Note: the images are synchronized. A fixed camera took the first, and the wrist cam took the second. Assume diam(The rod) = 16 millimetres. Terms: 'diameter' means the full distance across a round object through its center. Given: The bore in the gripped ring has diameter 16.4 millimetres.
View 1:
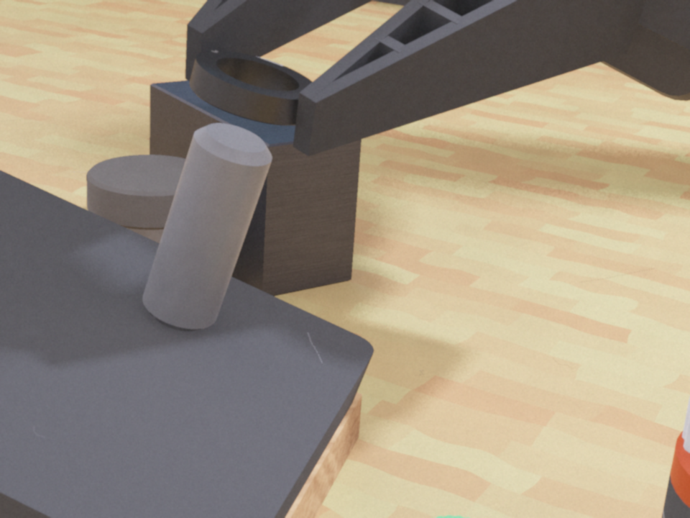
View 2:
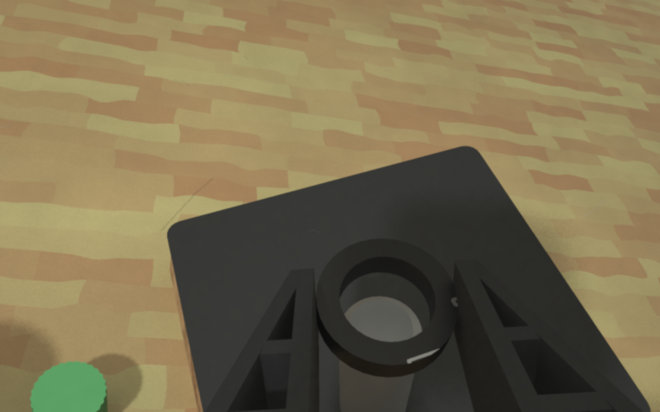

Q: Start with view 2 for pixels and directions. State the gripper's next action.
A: Swing the gripped ring's back end 4° to the left, pivoting on its leading end. Shift the gripped ring 1 mm further from the camera. Then push it straight on.
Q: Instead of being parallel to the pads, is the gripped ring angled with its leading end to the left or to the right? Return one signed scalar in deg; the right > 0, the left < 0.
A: -5
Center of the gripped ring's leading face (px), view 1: x=250, y=100
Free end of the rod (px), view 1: x=236, y=137
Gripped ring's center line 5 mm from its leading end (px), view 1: x=257, y=76
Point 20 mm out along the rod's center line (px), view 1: x=267, y=42
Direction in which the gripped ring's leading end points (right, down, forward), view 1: [-0.29, 0.88, 0.39]
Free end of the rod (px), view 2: x=381, y=328
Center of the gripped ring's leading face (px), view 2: x=383, y=312
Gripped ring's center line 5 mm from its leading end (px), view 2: x=387, y=298
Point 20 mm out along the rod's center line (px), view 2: x=387, y=272
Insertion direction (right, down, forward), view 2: [0.01, 0.61, 0.79]
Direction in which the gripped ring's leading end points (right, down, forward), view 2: [-0.05, 0.61, 0.79]
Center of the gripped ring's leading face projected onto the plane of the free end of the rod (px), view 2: x=381, y=332
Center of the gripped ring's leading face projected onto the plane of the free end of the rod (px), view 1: x=238, y=137
